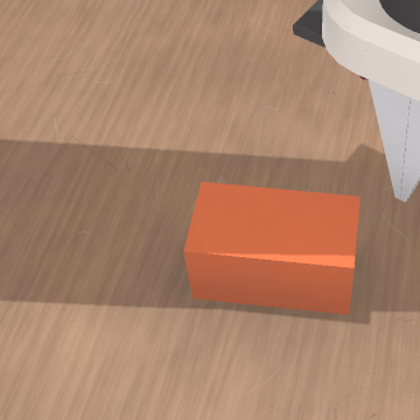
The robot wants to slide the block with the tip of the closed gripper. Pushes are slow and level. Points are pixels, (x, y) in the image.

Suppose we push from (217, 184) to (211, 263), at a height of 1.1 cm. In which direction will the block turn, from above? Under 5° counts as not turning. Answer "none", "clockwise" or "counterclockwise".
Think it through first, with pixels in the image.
In the image, it goes mostly down.
The center of mass is at (275, 248). Projected to the push's height, it's at (275, 258).
The push's line passes left of the center of mass.
Pushing down, left of the center of mass, turns it counterclockwise.
Answer: counterclockwise
